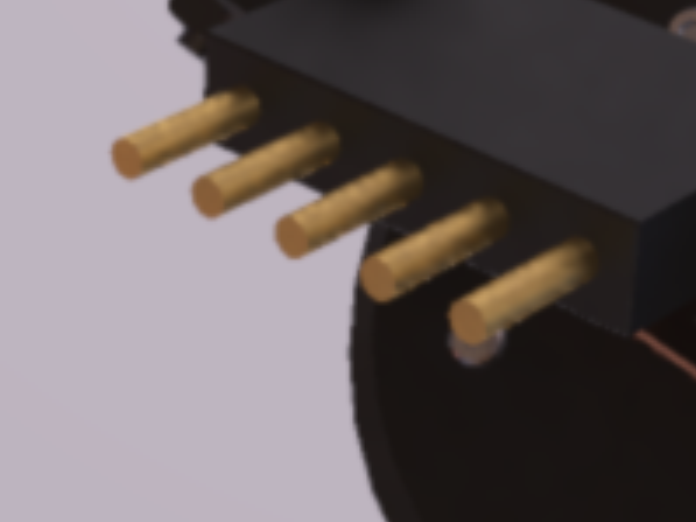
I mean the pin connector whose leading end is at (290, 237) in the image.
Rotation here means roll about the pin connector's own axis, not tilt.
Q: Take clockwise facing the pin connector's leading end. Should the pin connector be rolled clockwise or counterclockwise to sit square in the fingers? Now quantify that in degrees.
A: Clockwise, 10°
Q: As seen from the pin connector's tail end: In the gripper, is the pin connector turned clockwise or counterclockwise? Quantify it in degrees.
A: Clockwise, 10°
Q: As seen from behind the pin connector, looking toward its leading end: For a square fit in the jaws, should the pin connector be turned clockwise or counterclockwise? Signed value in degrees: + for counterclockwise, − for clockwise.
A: 10
